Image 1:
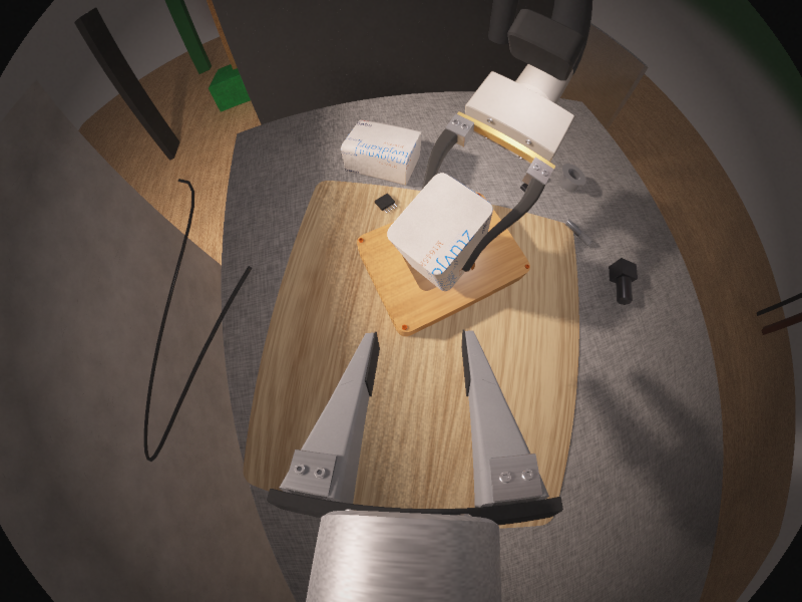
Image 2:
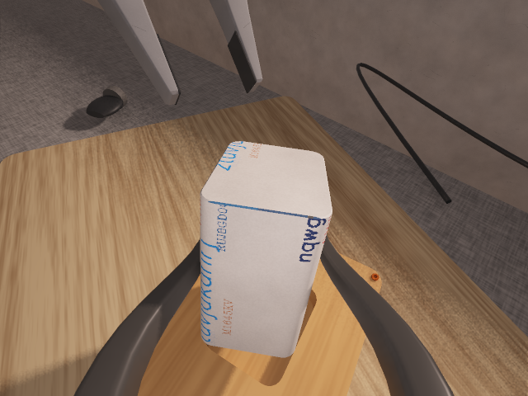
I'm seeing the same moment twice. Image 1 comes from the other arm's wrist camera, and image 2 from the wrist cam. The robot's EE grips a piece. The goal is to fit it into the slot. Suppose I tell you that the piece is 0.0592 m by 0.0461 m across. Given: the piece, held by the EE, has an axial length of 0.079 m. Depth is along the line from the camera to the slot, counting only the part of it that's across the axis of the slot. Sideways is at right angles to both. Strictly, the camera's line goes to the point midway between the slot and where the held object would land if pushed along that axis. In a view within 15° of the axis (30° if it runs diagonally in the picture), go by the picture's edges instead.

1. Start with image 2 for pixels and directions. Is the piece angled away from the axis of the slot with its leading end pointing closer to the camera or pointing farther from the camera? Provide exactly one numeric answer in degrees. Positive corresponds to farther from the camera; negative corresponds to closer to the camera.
-17.2

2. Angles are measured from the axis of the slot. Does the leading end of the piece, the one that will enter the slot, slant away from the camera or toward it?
toward

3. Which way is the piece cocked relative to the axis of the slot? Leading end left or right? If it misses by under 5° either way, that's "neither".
neither

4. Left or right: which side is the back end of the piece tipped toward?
Right

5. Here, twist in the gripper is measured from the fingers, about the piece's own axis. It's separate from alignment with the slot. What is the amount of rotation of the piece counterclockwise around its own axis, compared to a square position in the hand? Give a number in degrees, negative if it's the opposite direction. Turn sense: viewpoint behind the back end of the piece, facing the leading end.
-6.4

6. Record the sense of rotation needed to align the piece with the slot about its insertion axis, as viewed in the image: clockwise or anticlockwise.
clockwise

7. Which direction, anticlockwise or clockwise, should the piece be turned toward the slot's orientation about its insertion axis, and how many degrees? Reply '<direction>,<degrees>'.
clockwise,22.0

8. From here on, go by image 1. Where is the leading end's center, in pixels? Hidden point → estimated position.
(447, 252)

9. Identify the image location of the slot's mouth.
(439, 259)

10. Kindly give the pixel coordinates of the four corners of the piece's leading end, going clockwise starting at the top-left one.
(447, 214), (487, 243), (446, 293), (407, 262)

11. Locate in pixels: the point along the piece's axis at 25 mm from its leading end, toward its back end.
(445, 244)

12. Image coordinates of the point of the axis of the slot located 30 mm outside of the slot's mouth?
(443, 244)

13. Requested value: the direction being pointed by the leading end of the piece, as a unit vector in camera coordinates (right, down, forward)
[0.21, 0.09, 0.97]

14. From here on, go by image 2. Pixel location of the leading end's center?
(254, 300)

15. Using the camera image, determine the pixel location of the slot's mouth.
(263, 316)

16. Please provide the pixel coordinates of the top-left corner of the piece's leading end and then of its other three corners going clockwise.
(225, 258), (296, 269), (294, 359), (198, 342)

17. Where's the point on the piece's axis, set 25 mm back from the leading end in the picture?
(259, 267)

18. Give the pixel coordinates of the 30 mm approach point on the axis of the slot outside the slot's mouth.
(265, 295)

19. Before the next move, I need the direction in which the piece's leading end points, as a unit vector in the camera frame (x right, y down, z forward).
[-0.11, 0.85, 0.51]

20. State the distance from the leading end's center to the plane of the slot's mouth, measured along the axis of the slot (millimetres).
21.2

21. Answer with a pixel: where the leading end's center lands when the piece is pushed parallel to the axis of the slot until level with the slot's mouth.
(254, 315)

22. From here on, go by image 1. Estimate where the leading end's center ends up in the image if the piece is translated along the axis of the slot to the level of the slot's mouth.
(443, 262)

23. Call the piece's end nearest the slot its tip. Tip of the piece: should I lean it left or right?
Left.

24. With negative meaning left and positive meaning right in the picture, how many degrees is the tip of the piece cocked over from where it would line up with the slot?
8.5°
